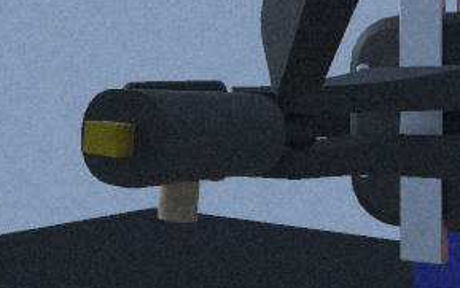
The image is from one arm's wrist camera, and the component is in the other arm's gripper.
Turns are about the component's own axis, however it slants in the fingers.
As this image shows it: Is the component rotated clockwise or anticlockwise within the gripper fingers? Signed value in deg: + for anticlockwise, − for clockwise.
-4.9

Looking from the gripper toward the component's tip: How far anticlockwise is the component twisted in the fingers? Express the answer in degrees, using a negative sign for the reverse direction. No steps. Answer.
+4.9
